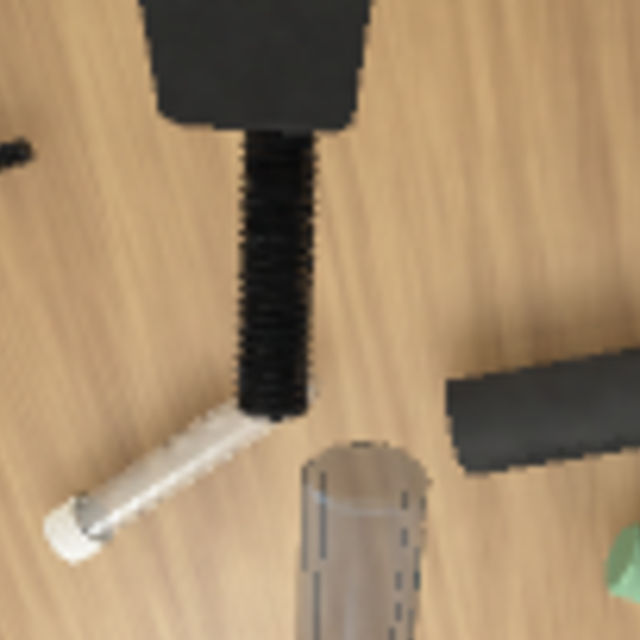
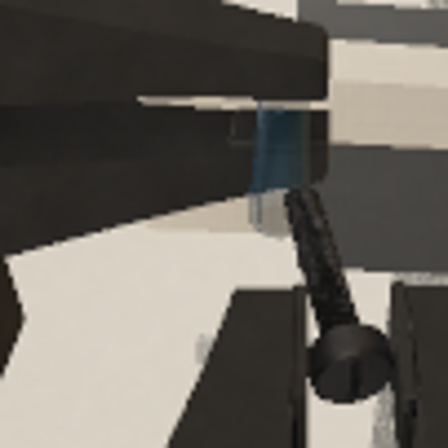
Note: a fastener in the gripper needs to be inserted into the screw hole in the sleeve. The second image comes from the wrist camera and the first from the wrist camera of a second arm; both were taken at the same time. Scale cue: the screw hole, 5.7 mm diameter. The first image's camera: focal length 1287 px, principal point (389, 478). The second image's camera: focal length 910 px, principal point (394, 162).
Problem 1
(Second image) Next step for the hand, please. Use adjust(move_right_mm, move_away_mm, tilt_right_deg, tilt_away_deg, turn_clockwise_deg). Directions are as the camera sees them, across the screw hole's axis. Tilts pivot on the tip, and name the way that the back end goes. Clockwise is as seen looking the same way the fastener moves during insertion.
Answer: adjust(-2.9, 6.3, -11, 0, 0)
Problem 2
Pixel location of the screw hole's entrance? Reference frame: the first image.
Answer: (365, 473)
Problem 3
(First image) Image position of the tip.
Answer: (272, 409)
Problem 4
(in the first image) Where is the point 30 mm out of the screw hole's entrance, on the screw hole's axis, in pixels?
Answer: (392, 2)
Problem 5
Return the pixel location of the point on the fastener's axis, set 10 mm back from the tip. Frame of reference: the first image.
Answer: (276, 260)
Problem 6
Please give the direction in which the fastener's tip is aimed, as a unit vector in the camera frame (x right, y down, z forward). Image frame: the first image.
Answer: [-0.06, 0.92, 0.39]
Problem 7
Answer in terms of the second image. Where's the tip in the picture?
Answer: (301, 198)
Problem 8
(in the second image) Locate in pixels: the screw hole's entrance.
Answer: (279, 218)
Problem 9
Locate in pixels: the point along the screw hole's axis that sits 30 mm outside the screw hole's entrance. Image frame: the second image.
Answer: (272, 392)
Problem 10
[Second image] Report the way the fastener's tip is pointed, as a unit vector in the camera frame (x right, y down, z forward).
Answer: [-0.27, -0.62, 0.74]
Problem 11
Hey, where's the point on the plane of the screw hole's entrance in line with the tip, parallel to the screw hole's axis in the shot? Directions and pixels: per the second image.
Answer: (301, 185)
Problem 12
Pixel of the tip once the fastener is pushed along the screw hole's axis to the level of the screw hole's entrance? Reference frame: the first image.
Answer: (272, 444)
